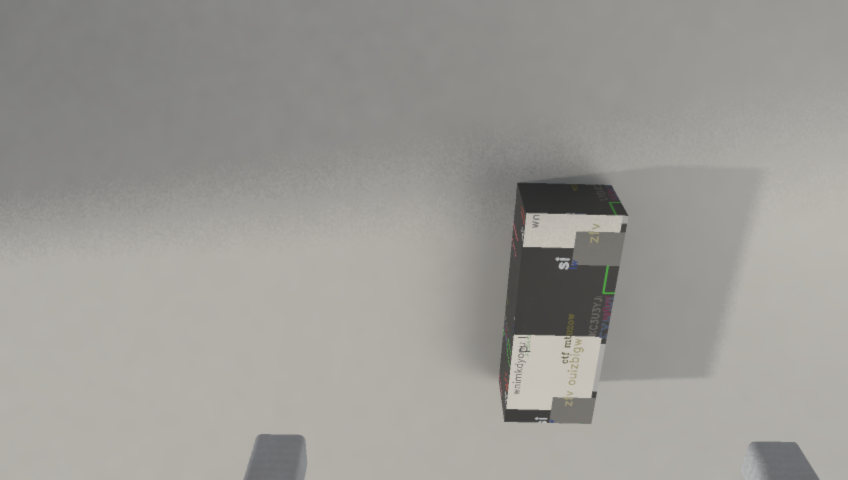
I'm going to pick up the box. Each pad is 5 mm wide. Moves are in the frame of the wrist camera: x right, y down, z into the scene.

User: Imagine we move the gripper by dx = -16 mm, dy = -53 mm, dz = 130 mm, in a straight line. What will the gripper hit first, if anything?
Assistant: The box
